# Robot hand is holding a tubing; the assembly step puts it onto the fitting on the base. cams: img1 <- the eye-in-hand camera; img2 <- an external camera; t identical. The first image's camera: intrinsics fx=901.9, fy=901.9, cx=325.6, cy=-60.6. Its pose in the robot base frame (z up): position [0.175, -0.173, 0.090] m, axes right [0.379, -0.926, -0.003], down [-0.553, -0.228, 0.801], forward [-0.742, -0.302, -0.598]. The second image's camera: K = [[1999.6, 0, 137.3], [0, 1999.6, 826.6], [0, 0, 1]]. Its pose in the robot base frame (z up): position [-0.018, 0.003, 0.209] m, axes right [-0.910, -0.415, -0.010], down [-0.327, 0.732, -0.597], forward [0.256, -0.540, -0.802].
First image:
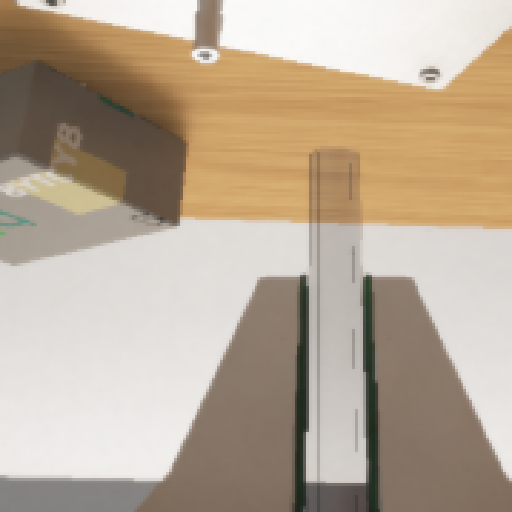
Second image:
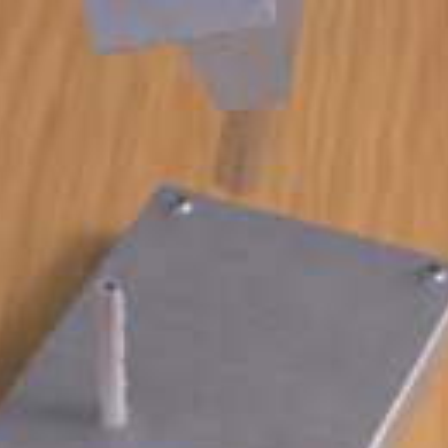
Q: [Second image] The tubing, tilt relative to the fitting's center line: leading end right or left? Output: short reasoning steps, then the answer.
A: Leading end at [237, 182]
10 mm back along its center line: [249, 119]
If it were straight, that would be at [240, 119]
The difference has a component of 9.0 px right
At about 7.46 px/mm, that's 9.0 / 7.46 = 1.2 mm
Its rear end leans asin(1.2 / 10) = 7° that way, so its leading end points left
Final answer: Left
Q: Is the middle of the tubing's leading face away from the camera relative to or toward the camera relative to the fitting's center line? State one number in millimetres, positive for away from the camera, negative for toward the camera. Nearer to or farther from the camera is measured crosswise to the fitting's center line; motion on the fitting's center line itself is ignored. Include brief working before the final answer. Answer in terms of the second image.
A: The second image: leading end at [237, 182], fitting at [108, 286]
The first image: leading end at [334, 153], fitting at [205, 55]
Let g be the gap along the axis, d the offset away from the second image's camera, and s the offset to the right in the second image
s ≈ 17.6 mm
In the second image it looks 13.4 mm out along the axis: 0.79 g + 0.62 d - 0.02 s = 13.4
In the first image it looks 18.5 mm across the axis (right is positive): 0.98 d + 0.18 s = 18.5
Solving: g = 5.1 mm, d = 15.6 mm
Final answer: 15.6
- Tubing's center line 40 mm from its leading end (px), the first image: [337, 503]
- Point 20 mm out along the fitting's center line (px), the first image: [190, 215]
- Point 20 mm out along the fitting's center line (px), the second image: [105, 159]
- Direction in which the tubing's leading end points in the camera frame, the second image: [-0.11, 0.59, 0.80]
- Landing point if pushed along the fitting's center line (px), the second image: [236, 215]
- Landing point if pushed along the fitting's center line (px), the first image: [334, 117]
